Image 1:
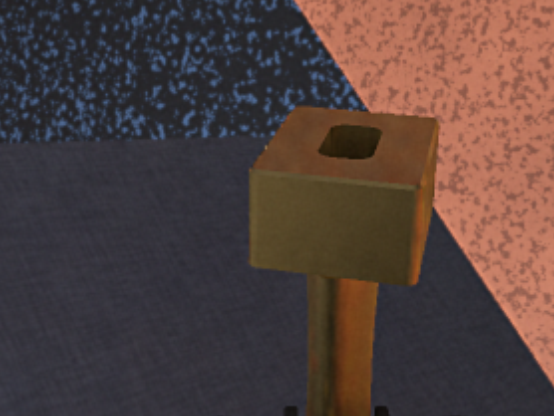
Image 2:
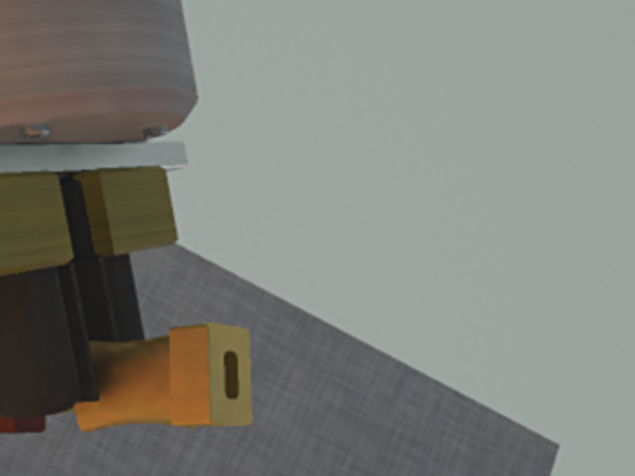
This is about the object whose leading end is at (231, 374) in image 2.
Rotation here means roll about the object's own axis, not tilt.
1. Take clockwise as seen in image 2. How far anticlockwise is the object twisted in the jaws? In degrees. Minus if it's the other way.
-15.3
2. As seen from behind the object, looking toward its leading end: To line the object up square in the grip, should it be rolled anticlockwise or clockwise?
clockwise
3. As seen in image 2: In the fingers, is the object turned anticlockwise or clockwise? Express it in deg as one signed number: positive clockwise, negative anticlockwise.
+15.3
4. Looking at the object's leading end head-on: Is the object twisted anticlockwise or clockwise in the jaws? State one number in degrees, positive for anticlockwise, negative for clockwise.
-15.3
